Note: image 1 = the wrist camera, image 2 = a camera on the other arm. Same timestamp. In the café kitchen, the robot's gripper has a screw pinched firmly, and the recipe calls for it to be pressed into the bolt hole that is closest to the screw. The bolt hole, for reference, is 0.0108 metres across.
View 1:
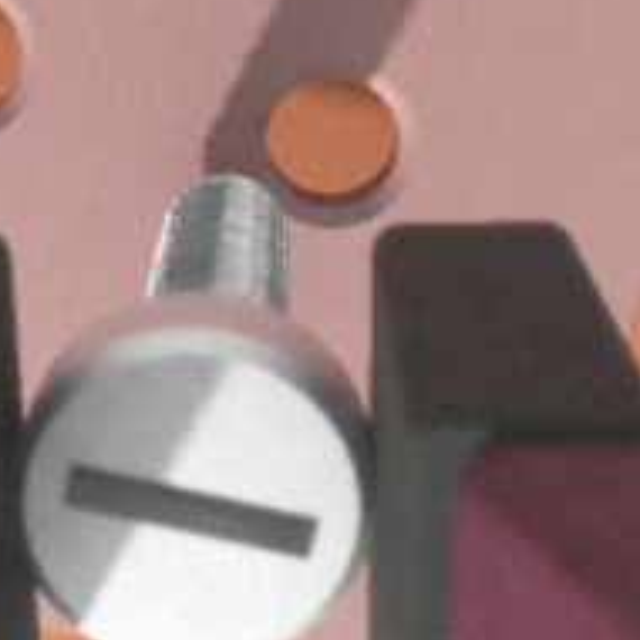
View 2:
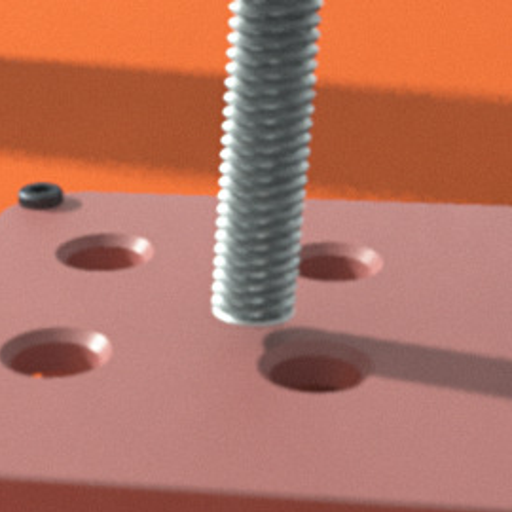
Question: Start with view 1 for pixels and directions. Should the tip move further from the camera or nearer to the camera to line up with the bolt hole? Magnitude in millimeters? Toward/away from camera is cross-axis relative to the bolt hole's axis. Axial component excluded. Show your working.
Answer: View 1: tip at (226, 233), bolt hole at (333, 147)
View 2: tip at (253, 312), bolt hole at (315, 365)
Let g be the gap along the axis, d the offset away from view 1's camera, and s the offset to the right in view 1
s ≈ -8.8 mm
In view 1 it looks 5.3 mm out along the axis: 0.27 g + 0.96 d + 0.11 s = 5.3
In view 2 it looks 6.0 mm out along the axis: 0.89 g - 0.11 d - 0.44 s = 6.0
Solving: g = 3.1 mm, d = 5.7 mm
Final answer: nearer, 5.7 mm
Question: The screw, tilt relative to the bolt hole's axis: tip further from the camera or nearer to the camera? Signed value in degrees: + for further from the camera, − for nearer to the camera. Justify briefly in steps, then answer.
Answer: If it were straight, the screw would be seen about 18° from end-on
It's seen about 15° from end-on
Its back end leans 18 - 15 = 3° nearer to the camera, so its tip points further from the camera
Final answer: 3
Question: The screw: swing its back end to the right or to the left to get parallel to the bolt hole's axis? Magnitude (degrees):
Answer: right, 1°
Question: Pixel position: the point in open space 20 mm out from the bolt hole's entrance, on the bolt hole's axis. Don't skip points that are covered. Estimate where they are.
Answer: (345, 226)
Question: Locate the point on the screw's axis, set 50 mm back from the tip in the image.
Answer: (195, 482)
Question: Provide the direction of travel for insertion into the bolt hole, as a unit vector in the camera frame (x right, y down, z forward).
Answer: [-0.01, -0.41, 0.91]
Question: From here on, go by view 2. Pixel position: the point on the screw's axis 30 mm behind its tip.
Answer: (272, 56)
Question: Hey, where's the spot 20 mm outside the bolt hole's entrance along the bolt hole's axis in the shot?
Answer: (323, 199)
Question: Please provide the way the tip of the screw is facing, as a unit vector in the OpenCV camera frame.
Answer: [-0.03, 0.85, 0.52]
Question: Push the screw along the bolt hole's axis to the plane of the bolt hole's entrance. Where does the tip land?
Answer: (252, 336)
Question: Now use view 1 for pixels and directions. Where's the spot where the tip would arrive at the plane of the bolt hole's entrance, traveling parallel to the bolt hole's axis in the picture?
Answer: (226, 221)
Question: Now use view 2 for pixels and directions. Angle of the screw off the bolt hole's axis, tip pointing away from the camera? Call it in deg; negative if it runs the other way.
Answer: -2
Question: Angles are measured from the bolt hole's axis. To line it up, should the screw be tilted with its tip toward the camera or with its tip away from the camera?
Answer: Tilt it 2° with its tip away from the camera.
